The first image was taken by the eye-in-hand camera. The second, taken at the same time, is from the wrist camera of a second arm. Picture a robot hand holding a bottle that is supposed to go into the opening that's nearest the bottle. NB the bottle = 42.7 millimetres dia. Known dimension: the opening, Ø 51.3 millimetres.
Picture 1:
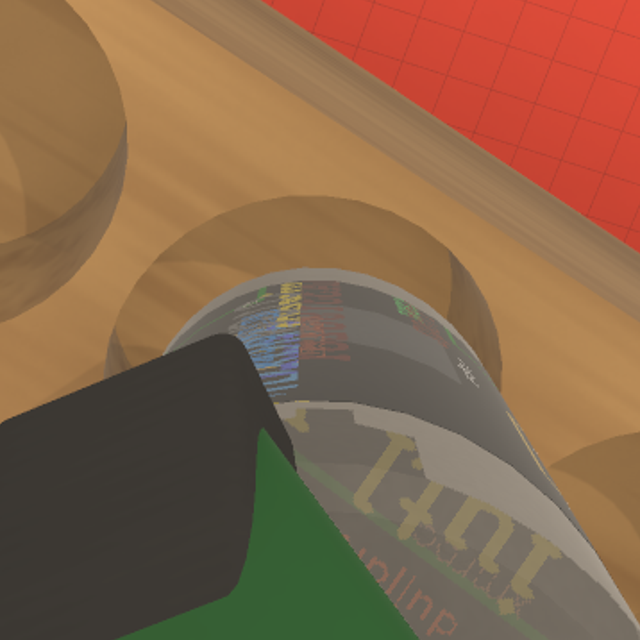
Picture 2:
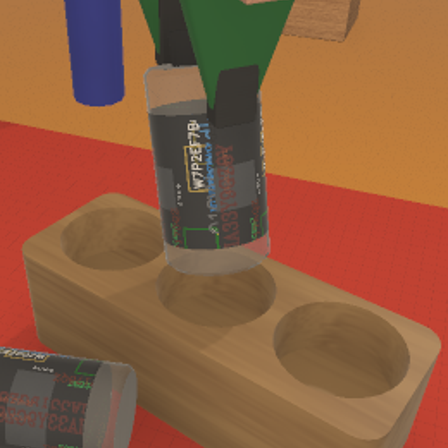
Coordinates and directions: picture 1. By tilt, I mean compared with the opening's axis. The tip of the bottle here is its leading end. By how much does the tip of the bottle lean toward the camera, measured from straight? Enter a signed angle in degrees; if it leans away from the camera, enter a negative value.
-17.6°
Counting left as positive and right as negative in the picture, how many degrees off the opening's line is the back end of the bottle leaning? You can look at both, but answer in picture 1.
3.5°
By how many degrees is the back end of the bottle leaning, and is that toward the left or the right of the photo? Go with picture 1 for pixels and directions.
3.5°, toward the left.
